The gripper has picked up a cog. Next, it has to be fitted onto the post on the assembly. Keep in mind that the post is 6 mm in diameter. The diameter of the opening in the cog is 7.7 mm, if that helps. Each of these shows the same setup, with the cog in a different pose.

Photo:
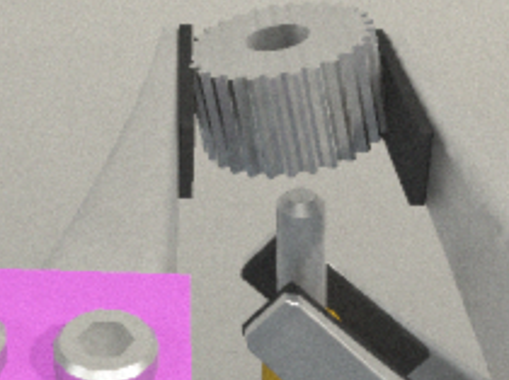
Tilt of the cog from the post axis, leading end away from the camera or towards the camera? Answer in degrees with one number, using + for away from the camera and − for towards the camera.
0
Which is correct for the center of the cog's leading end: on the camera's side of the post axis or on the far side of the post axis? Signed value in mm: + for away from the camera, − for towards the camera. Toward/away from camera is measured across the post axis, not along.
0.2
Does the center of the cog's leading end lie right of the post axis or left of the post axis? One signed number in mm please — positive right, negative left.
-0.6
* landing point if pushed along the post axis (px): (295, 194)

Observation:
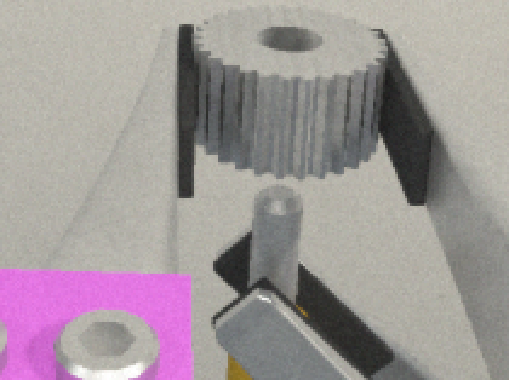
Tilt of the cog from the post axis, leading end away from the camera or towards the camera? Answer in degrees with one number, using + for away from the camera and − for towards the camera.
0
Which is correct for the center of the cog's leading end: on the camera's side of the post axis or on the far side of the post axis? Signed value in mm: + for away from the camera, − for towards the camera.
0.0
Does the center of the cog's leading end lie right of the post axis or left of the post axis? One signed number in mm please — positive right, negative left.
0.0
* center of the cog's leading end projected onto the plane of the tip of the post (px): (279, 192)

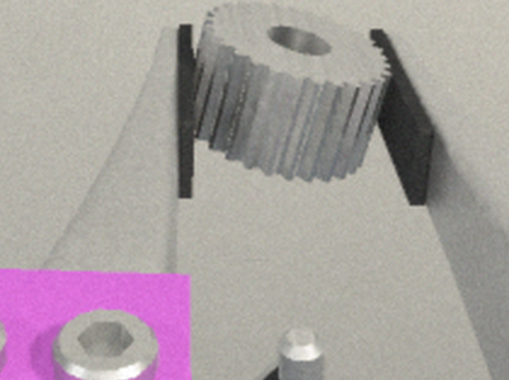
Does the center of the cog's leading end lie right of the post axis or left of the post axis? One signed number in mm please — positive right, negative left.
-2.5
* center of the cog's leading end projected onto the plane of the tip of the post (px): (281, 337)

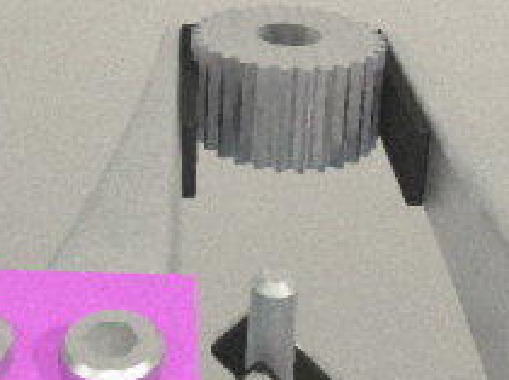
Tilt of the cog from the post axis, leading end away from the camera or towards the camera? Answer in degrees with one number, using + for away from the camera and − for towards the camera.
2
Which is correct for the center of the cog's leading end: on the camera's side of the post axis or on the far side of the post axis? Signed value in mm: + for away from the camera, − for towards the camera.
-0.4
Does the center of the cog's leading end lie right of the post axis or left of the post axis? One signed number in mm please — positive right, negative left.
-0.1
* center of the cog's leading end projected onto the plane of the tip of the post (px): (274, 276)

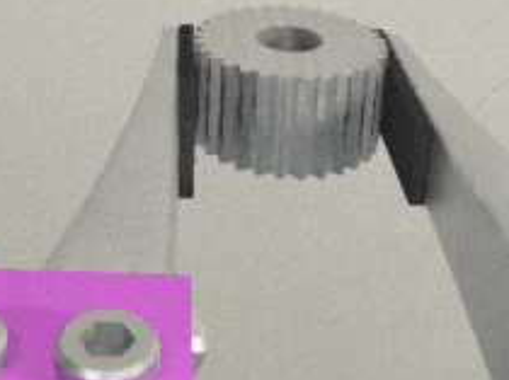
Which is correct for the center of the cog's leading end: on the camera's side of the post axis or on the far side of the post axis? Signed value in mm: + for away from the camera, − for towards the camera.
1.7
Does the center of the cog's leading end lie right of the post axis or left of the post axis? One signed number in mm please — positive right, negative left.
-0.7
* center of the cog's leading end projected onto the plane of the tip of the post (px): (192, 317)

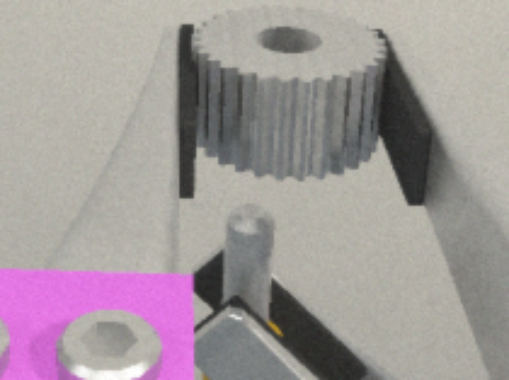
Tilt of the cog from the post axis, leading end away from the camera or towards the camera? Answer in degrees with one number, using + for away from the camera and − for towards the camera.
1
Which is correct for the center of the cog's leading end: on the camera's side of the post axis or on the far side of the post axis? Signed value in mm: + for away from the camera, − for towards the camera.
-0.2
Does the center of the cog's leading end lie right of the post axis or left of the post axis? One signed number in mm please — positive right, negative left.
3.3
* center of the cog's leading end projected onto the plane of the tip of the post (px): (277, 214)

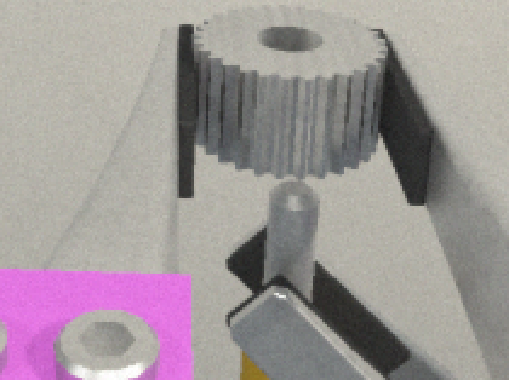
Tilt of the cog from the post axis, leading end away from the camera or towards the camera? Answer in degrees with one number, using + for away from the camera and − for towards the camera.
0
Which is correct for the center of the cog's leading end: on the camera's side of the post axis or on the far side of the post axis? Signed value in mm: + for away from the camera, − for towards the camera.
1.7
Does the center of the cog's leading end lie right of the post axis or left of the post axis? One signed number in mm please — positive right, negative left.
-1.8
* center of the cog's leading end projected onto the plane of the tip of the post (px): (280, 178)

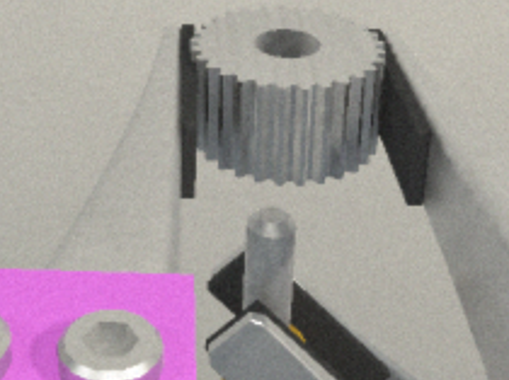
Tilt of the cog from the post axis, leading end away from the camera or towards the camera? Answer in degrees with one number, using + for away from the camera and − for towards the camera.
2
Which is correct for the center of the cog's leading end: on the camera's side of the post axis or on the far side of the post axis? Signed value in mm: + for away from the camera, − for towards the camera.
2.1
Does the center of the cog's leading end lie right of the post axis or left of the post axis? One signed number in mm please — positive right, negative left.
0.8
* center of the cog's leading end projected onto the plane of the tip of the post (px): (278, 205)
